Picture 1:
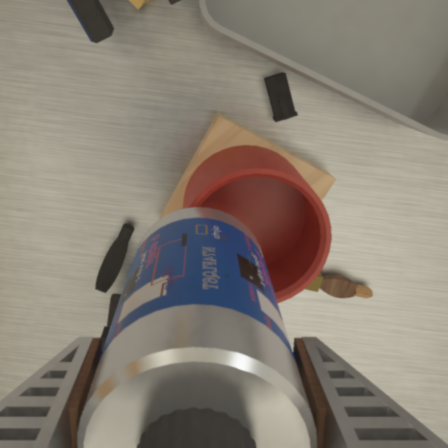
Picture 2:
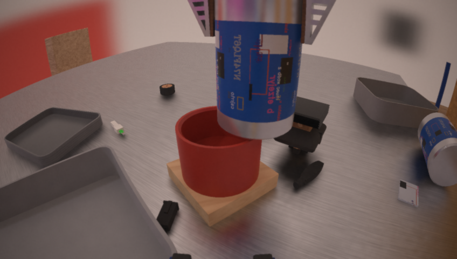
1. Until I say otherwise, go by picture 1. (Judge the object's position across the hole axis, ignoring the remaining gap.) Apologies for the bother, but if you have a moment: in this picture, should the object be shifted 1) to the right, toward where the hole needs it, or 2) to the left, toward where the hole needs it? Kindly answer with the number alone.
1
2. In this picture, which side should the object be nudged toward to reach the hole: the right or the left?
It should be nudged toward the right.
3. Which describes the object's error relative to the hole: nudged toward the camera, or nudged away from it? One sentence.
It's nudged away from the camera.
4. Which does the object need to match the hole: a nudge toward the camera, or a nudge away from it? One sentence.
It needs a nudge toward the camera.
